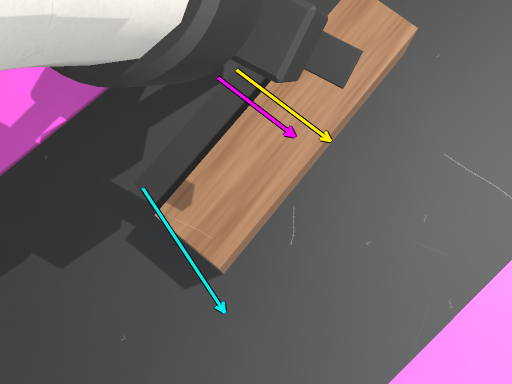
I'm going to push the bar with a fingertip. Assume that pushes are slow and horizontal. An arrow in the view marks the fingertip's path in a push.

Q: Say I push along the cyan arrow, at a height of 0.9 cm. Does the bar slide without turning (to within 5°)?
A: No
